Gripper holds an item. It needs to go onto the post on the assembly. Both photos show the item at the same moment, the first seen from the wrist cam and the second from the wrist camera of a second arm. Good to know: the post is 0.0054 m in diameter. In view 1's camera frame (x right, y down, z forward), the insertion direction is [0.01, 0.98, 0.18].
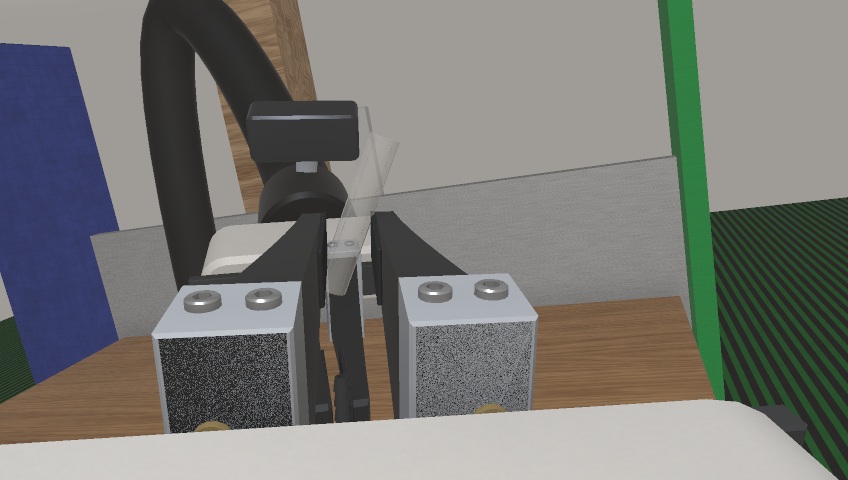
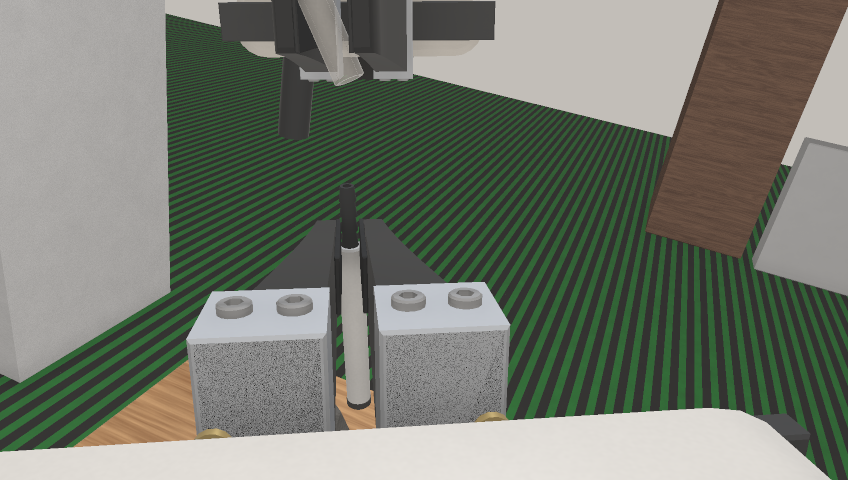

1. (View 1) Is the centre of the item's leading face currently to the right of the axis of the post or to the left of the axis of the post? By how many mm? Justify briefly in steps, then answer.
Leading end at (330, 289), post at (341, 376)
Gap along the axis ≈ 30.4 mm
Pushed straight on, it lands at (334, 383)
Its miss has a component of 6.5 px to the left
Scale that way ≈ 3.16 px/mm
Offset = 6.5 / 3.16 = 2.1 mm
Final answer: 2.1 mm left

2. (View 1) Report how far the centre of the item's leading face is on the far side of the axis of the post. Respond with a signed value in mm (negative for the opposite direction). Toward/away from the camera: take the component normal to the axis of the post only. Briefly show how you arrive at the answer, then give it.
View 1: leading end at (330, 289), post at (341, 376)
View 2: leading end at (349, 79), post at (346, 185)
Let g be the gap along the axis, d the offset away from view 1's camera, and s the offset to the right in view 1
s ≈ -2.1 mm
In view 1 it looks 26.1 mm out along the axis: 0.93 g + 0.37 d = 26.1
In view 2 it looks 30.3 mm out along the axis: 0.93 g - 0.36 d + 0.03 s = 30.3
Solving: g = 30.4 mm, d = -5.8 mm
Final answer: -5.8

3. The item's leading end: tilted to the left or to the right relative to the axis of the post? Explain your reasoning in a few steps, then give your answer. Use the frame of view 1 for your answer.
Leading end at (330, 289)
30 mm back along its center line: (363, 198)
If it were straight, that would be at (326, 192)
The difference has a component of 36.3 px to the right
At about 3.37 px/mm, that's 36.3 / 3.37 = 10.8 mm
Its tail end leans asin(10.8 / 30) = 21° that way, so its leading end points to the left
Final answer: Left
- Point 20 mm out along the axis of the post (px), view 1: (338, 316)
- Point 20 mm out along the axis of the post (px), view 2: (343, 120)
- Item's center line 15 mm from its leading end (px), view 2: (327, 28)
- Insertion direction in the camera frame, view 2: [0.00, 0.90, 0.44]
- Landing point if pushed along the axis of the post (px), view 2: (354, 179)

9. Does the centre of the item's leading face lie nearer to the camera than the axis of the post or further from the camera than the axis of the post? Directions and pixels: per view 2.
Further

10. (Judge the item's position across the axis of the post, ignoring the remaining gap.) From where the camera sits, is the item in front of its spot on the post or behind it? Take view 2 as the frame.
behind
